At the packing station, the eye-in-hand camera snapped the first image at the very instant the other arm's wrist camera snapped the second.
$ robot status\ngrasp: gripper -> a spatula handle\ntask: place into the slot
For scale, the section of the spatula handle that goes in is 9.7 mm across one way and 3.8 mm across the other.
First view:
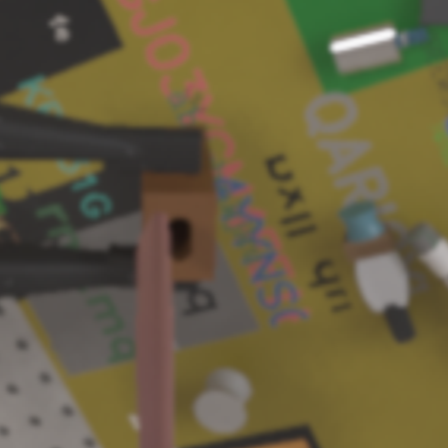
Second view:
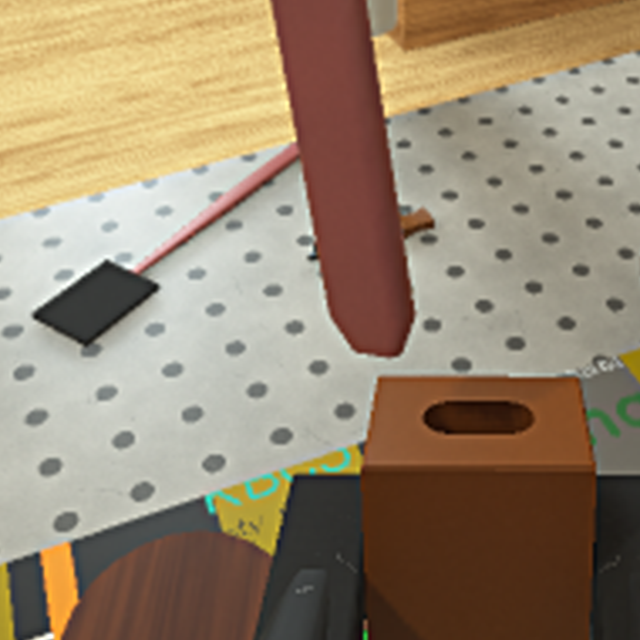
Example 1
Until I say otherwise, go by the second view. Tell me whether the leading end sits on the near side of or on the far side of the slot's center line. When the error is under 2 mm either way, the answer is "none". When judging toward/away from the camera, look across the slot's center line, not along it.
near side
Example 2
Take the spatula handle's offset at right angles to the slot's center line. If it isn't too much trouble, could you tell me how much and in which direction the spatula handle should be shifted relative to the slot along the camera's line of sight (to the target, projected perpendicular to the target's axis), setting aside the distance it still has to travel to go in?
6 mm away from the camera
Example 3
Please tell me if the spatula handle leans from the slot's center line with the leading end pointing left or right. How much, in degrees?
7 deg right
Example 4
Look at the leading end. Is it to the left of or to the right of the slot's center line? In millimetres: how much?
11 mm left
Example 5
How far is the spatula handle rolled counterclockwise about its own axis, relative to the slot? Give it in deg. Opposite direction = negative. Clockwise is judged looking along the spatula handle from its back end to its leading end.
-28
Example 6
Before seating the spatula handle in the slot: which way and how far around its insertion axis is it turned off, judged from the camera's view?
clockwise 28°
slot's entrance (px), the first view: x=179, y=239
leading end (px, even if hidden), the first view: x=152, y=224
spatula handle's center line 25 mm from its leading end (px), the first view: x=153, y=266
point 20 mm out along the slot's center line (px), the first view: x=182, y=280
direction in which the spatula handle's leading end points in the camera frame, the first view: [-0.01, -0.32, 0.95]
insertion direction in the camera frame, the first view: [-0.01, -0.43, 0.90]
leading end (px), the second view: x=377, y=349
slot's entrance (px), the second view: x=478, y=417
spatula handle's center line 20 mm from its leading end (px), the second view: x=345, y=162
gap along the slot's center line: 12 mm
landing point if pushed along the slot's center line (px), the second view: x=381, y=452
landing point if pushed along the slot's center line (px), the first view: x=152, y=202
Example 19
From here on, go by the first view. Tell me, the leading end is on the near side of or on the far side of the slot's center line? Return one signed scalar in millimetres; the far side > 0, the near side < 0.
-10
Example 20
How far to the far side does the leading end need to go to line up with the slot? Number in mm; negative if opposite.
+10
